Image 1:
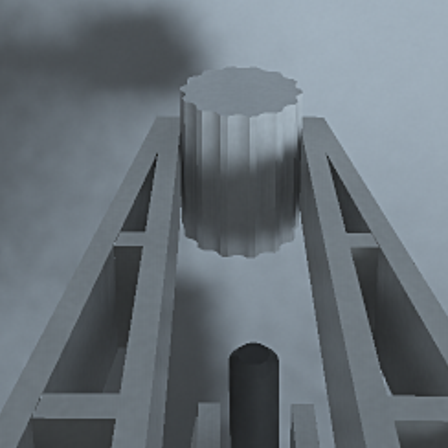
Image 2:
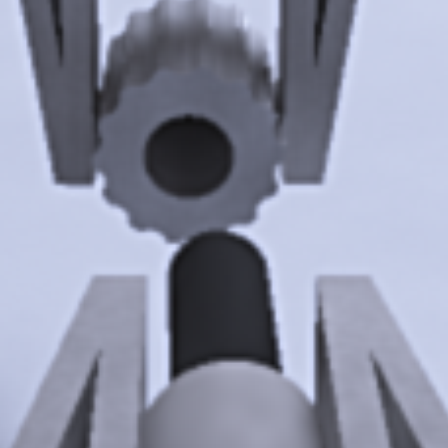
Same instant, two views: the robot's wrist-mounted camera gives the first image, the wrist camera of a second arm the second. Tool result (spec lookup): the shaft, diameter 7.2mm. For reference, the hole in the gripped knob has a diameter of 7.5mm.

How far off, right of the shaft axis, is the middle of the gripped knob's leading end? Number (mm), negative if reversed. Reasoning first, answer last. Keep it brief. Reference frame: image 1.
Leading end at (240, 223), shaft at (253, 353)
Gap along the axis ≈ 20.9 mm
Pushed straight on, it lands at (242, 353)
Its miss has a component of 11.5 px left
Scale that way ≈ 7.04 px/mm
Offset = 11.5 / 7.04 = 1.6 mm
Final answer: -1.6
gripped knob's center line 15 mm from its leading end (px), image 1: (240, 122)
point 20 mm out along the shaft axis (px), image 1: (252, 229)
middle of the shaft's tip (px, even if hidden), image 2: (217, 268)
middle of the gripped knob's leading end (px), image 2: (188, 157)
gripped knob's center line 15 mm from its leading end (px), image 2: (188, 91)
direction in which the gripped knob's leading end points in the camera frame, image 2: [0.00, 0.29, -0.96]
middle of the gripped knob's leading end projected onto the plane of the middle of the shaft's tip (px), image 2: (194, 269)
